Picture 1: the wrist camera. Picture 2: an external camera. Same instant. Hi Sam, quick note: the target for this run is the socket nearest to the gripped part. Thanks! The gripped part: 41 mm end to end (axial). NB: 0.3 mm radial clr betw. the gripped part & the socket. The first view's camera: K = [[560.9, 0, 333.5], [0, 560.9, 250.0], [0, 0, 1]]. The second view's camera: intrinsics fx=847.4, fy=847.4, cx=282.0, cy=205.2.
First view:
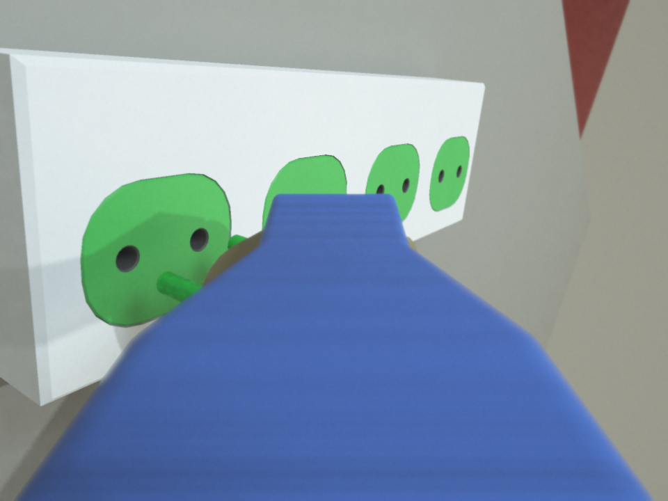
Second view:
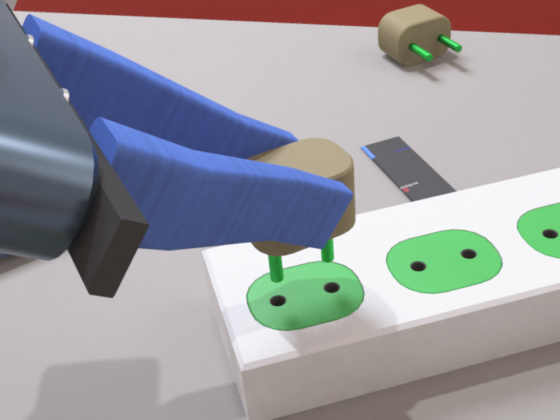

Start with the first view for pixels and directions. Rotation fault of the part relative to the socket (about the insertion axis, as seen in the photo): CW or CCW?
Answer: CCW
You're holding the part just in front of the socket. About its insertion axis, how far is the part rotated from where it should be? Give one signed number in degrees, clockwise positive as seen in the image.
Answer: -11.3°
